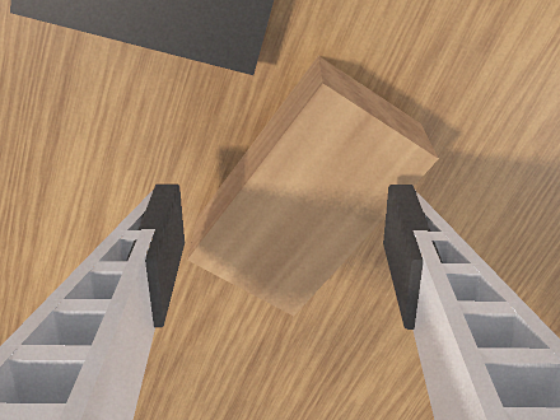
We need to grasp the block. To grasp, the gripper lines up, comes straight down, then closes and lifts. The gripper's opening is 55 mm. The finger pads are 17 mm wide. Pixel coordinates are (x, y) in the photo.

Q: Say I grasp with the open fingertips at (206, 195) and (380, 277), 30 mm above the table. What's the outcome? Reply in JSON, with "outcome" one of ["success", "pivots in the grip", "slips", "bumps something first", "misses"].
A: {"outcome": "misses"}
